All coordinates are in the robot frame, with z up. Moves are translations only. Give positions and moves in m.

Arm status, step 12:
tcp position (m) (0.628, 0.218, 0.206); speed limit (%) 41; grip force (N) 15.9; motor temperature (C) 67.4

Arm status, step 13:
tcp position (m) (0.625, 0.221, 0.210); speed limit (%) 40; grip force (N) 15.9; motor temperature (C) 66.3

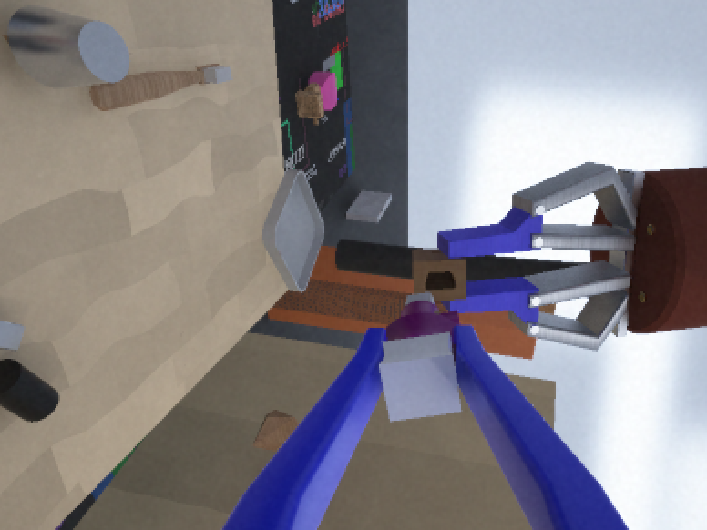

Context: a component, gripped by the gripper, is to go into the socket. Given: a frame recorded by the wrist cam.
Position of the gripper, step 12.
(0.628, 0.218, 0.206)
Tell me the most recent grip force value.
15.9 N
